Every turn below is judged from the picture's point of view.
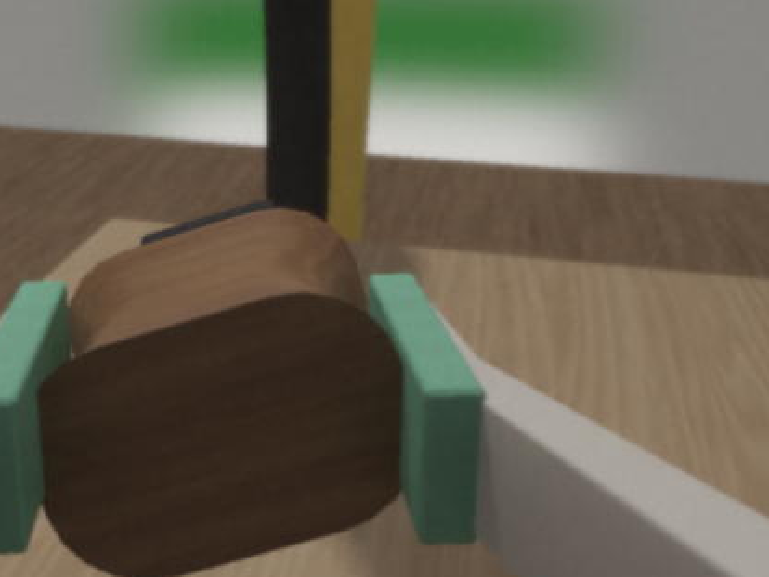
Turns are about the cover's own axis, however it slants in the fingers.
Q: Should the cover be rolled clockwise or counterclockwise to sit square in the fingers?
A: Clockwise

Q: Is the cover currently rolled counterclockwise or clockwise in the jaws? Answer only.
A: Counterclockwise
